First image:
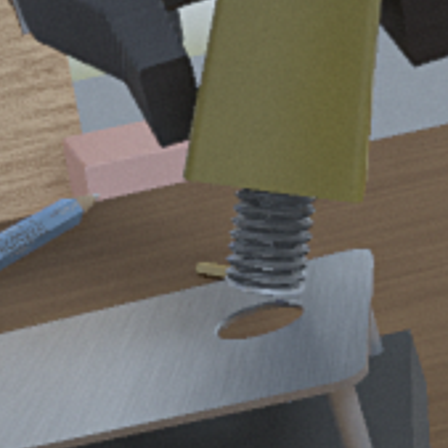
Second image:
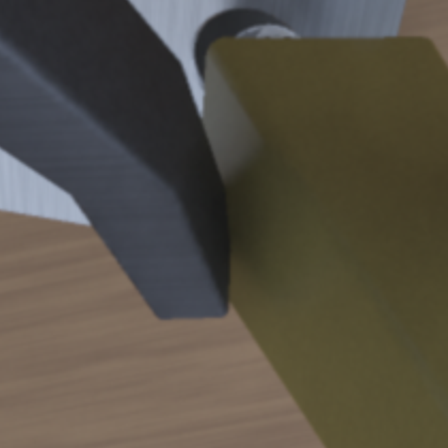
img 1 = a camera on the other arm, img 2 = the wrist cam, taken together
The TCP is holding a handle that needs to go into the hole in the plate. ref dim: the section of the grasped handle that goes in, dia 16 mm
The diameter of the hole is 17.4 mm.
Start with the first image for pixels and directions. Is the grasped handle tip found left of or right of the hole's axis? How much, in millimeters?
right, 3 mm

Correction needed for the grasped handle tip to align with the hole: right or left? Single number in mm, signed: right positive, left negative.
-3

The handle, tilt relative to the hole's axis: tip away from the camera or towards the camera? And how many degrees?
towards, 3°

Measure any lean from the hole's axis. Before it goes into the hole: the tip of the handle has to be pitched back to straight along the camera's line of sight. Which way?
Away from the lens

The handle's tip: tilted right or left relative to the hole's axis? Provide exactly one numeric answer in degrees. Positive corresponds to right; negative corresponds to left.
-23

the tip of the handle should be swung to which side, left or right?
right

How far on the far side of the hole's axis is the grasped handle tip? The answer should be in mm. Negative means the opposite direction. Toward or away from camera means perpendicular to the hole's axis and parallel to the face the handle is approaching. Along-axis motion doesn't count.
2

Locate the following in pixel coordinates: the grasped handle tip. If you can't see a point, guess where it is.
(264, 286)

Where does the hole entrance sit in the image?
(259, 319)

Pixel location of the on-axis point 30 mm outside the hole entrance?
(215, 174)

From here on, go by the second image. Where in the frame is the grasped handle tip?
(261, 72)

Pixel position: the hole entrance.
(248, 63)

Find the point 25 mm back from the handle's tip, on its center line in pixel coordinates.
(319, 163)

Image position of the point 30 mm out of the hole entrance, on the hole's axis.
(230, 185)

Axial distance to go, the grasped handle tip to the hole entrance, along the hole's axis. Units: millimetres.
5 mm

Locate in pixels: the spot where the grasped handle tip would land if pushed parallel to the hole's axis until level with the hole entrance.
(264, 52)

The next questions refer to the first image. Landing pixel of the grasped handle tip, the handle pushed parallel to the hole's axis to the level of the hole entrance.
(271, 312)

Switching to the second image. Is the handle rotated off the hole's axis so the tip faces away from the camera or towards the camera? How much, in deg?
away, 7°

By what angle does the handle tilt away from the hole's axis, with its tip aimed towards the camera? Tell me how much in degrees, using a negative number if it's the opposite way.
-7
